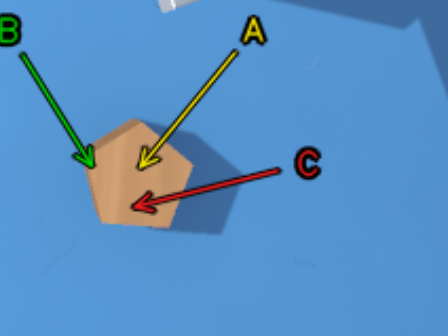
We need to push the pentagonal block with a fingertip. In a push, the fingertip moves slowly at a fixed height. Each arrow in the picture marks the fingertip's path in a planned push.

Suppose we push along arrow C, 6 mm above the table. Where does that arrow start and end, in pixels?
From (278, 170) to (135, 206)

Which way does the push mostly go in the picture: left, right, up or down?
left

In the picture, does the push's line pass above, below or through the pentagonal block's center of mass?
Below it

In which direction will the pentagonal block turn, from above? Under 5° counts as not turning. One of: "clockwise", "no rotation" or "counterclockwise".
clockwise
